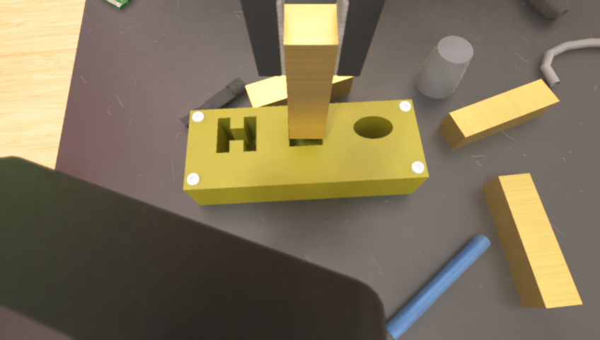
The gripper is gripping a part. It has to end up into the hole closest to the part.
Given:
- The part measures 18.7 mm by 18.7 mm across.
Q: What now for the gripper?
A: Roll the part 3° anticlockwise, as seen from its top. Move the part 1 mm to the left. Then slide it straight in.

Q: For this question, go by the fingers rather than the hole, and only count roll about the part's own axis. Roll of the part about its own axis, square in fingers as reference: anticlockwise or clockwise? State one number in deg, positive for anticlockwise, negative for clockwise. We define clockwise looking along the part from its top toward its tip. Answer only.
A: 0
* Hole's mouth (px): (305, 130)
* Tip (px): (306, 123)
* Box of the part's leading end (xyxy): [289, 109, 323, 138]
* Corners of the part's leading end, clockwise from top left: (289, 109), (322, 109), (323, 138), (289, 138)
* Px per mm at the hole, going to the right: 1.7
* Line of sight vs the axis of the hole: 28°
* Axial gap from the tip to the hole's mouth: 9 mm
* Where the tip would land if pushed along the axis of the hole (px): (306, 131)
